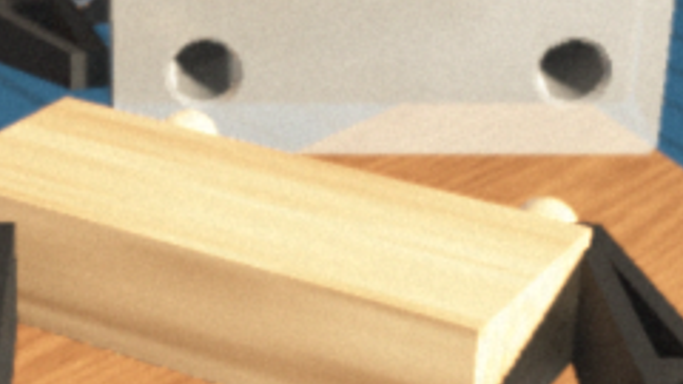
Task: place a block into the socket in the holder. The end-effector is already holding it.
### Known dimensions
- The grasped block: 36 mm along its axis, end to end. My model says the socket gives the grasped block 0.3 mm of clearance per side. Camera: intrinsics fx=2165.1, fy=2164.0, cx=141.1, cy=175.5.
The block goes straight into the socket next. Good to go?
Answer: Not yet. Tilt the block's back end 30° right and 13° away from the camera, pivoting on its leading end. Move the block 5.0 mm right and 2.1 mm toward the camera. Then push it straight in.

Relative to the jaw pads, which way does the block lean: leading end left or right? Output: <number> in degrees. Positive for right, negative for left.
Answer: 32

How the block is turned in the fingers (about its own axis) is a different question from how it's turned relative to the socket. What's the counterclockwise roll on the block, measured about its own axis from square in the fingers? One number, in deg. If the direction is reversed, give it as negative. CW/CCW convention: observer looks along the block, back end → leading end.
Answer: -1

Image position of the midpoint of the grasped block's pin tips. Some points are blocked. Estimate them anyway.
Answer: x=364, y=180

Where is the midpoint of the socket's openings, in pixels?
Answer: x=387, y=73

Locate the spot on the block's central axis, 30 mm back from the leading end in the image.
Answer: x=219, y=284

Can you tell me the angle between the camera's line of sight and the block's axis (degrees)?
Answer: 34°

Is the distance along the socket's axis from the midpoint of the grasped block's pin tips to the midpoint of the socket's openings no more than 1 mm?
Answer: no

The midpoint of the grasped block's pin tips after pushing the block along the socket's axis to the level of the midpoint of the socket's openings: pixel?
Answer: x=347, y=99
